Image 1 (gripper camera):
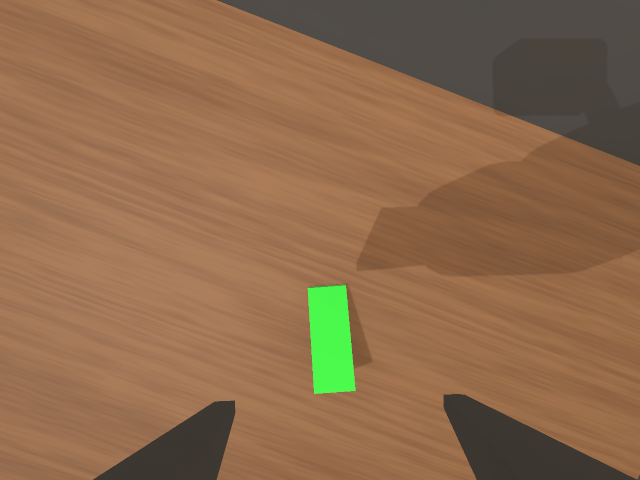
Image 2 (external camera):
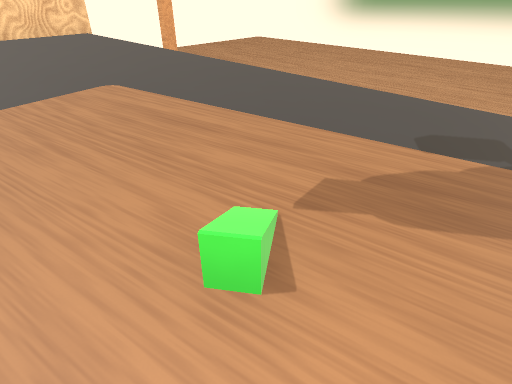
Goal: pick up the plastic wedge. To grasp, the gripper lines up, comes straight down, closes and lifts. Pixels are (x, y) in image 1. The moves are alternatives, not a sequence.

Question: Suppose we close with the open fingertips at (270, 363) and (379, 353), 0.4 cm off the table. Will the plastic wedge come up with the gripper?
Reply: Yes.

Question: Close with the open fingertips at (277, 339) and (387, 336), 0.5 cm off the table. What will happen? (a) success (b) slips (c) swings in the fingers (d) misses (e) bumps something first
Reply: a

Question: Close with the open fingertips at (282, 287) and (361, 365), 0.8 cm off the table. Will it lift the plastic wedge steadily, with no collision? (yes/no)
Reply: no

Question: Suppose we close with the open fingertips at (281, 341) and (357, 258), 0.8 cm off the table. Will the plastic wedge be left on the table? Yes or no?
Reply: Yes

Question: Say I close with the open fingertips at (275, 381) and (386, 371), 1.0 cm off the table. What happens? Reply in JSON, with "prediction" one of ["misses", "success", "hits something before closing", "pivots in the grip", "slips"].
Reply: {"prediction": "success"}

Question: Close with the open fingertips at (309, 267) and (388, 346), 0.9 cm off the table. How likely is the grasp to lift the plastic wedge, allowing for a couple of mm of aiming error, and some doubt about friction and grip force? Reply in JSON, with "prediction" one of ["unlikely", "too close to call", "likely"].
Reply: {"prediction": "unlikely"}

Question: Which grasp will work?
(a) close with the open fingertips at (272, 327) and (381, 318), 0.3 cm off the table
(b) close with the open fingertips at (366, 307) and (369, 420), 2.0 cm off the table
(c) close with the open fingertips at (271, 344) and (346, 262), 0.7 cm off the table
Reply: (a)

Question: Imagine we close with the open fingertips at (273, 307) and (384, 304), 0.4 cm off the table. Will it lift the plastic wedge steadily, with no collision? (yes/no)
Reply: yes
